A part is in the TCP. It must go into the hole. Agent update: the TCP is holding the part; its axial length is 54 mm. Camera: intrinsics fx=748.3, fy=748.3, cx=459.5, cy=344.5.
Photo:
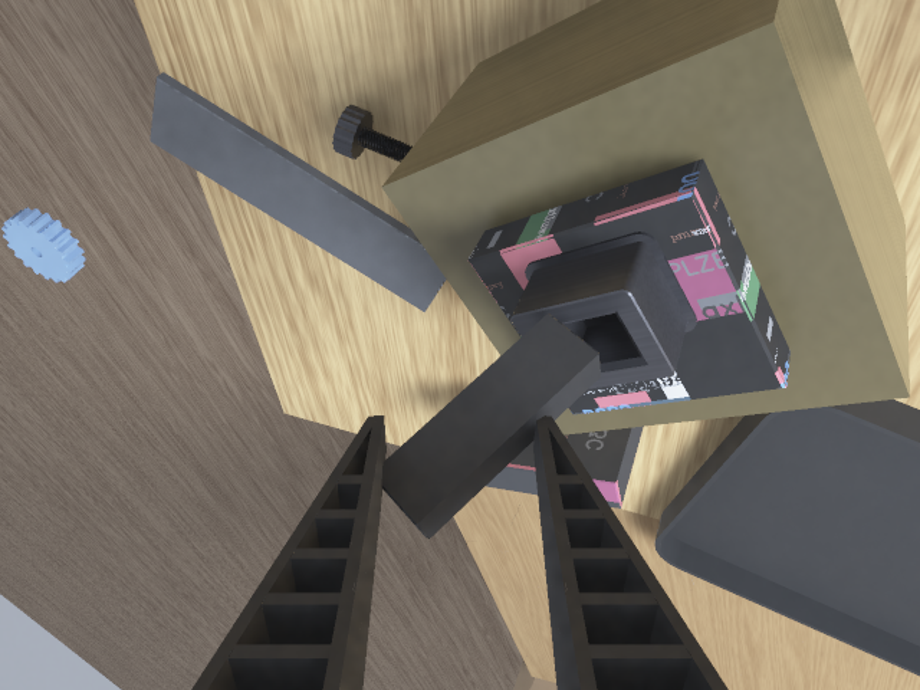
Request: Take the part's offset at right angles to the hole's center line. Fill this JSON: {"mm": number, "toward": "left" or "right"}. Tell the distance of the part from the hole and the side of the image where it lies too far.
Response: {"mm": 3, "toward": "left"}
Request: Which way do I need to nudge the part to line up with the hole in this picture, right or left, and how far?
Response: Right, 3 mm
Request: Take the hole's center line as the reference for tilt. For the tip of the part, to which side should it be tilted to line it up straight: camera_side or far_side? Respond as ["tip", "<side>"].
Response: ["tip", "far_side"]
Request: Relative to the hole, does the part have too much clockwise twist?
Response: Yes.
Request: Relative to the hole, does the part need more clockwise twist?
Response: No.
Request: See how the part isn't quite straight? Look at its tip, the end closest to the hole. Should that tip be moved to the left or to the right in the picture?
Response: Left
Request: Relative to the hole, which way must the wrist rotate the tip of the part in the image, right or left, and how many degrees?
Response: Left, 25 degrees
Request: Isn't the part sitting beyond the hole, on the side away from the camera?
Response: No
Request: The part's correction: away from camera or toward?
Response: Away from the camera.
